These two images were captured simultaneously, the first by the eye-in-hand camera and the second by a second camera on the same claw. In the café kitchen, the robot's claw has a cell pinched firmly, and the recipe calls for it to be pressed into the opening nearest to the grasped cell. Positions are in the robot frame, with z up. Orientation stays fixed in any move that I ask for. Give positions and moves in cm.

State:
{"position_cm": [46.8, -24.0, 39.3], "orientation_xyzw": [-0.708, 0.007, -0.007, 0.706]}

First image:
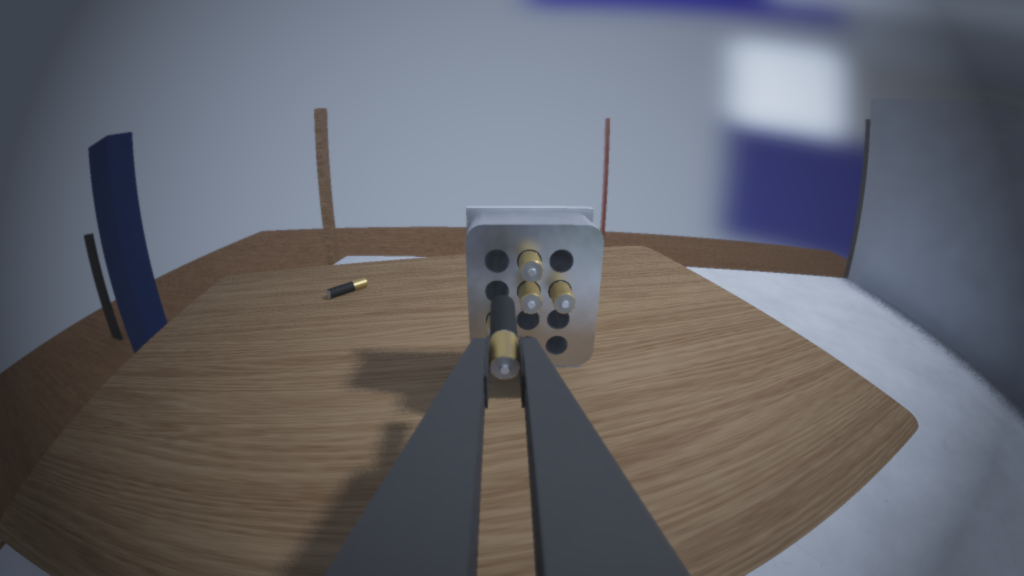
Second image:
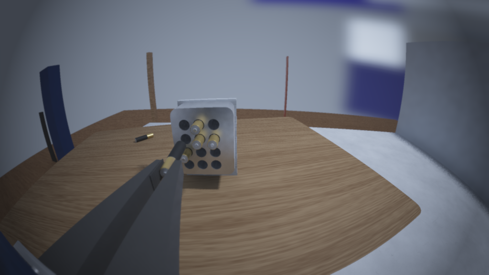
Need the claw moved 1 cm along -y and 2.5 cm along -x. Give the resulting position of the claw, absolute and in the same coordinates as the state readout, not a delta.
[44.3, -25.0, 39.3]
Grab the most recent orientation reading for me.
[-0.708, 0.007, -0.007, 0.706]
